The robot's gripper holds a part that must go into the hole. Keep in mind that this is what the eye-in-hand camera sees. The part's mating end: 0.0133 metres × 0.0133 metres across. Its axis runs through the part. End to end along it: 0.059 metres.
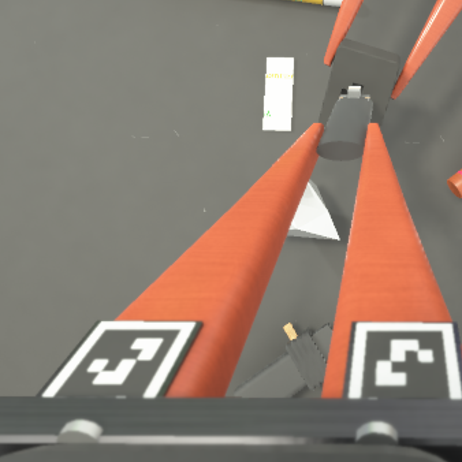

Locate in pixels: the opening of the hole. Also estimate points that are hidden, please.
(354, 98)
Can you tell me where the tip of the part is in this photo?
(355, 99)
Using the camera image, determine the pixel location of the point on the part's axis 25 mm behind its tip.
(350, 117)
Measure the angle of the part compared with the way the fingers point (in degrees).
0
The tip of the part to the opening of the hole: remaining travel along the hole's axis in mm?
6.7 mm
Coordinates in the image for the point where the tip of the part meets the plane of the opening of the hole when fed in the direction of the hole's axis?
(356, 95)
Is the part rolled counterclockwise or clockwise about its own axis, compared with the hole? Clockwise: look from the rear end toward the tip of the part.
Counterclockwise
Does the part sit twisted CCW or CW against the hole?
It sits twisted 17° CCW.
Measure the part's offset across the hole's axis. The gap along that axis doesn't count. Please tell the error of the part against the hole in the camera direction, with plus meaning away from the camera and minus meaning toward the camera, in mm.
-1.5 mm
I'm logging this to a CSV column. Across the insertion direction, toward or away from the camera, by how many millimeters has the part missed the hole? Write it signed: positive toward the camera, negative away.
1.5
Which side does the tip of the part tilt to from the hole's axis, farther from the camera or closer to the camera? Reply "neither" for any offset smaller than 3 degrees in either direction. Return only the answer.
neither
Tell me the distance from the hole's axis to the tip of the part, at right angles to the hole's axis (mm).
1.6
